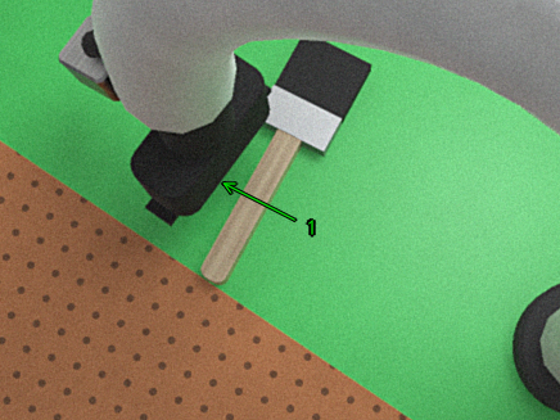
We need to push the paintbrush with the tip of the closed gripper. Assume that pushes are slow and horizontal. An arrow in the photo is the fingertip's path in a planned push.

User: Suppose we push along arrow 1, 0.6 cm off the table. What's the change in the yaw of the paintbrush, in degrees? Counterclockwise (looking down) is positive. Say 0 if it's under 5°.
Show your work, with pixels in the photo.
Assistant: The push goes from (294, 219) to (224, 183).
In the photo, it goes mostly left.
The center of mass is at (290, 137).
The push's line passes below the center of mass.
Pushing left, below the center of mass, turns it clockwise.
Answer: -23
